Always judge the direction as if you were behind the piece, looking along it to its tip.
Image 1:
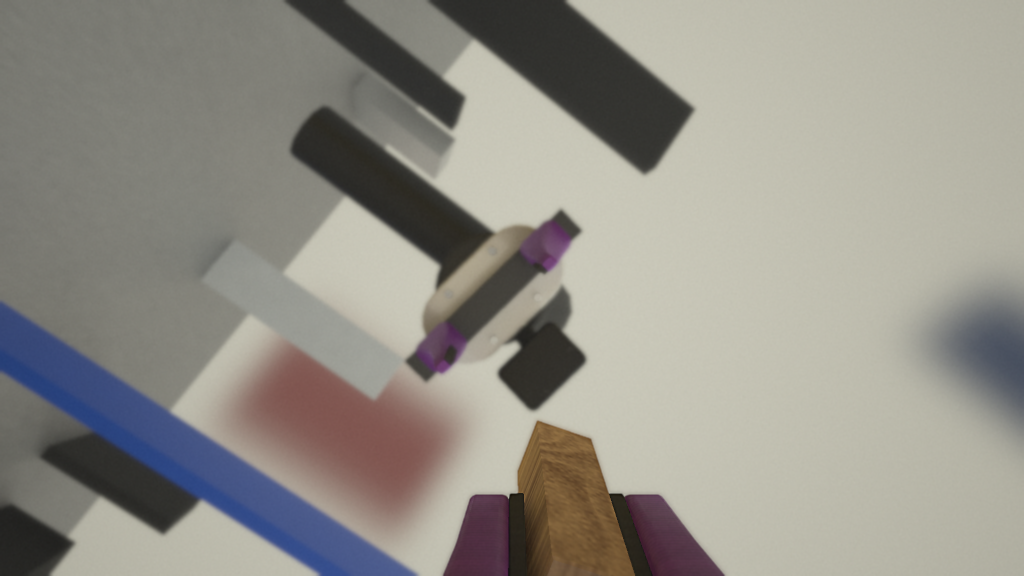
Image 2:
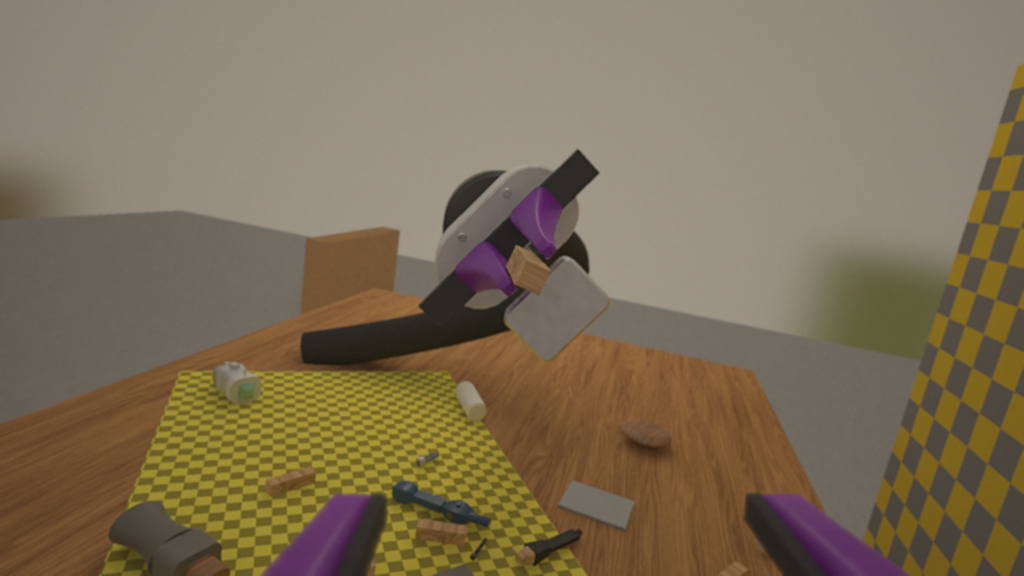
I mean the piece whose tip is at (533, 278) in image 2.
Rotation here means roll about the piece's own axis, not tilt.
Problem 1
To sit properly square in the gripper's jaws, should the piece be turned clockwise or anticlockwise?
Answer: anticlockwise

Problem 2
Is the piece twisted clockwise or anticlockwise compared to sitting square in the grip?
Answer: clockwise
